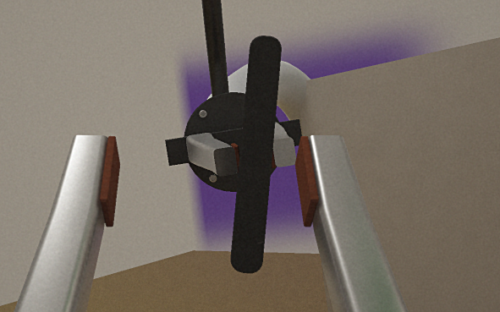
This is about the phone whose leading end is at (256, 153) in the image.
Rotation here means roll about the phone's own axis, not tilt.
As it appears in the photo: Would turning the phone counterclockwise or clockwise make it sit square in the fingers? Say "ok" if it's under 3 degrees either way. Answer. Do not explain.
Counterclockwise
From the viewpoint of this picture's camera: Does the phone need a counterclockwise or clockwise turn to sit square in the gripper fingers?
Counterclockwise
